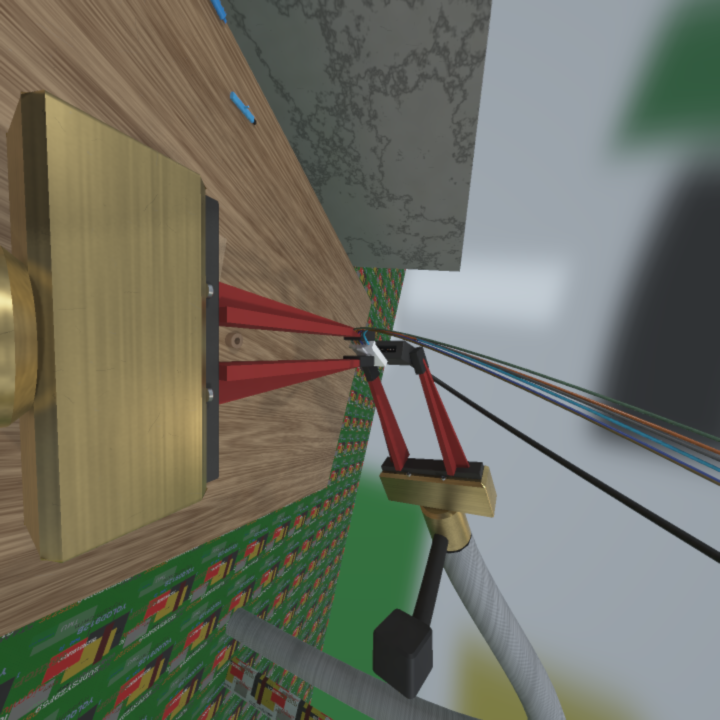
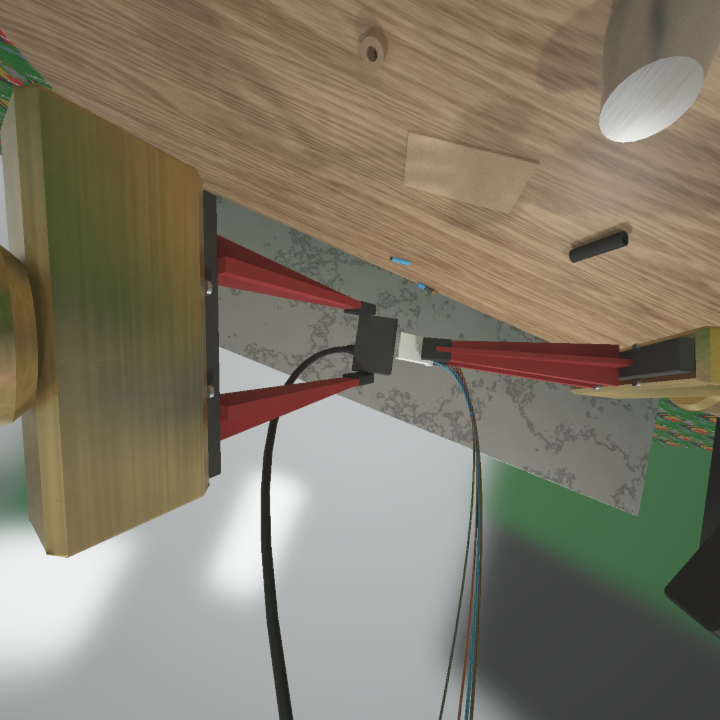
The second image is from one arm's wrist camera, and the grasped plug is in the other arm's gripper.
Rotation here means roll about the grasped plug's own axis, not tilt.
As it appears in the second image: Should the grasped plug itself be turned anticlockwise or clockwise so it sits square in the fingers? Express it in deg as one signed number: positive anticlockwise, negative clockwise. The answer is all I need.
0
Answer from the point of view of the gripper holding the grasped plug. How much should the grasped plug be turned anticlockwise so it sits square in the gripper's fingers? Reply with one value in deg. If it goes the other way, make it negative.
0
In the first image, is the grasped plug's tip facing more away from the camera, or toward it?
away
